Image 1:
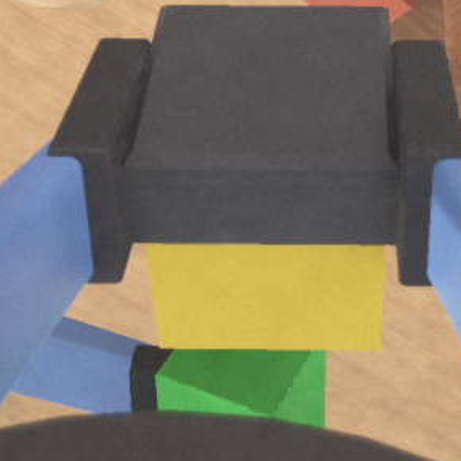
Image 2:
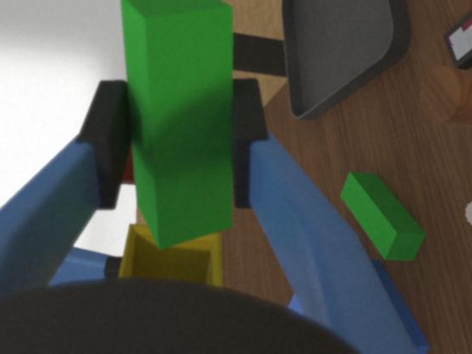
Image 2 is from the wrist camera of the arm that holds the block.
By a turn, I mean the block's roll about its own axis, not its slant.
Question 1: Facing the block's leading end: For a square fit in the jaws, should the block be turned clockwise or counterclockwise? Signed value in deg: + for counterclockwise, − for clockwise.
23
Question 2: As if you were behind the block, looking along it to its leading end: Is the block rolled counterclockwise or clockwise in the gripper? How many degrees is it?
Counterclockwise, 23 degrees
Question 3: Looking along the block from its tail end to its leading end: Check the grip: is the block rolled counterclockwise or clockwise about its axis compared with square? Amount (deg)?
Counterclockwise, 23 degrees
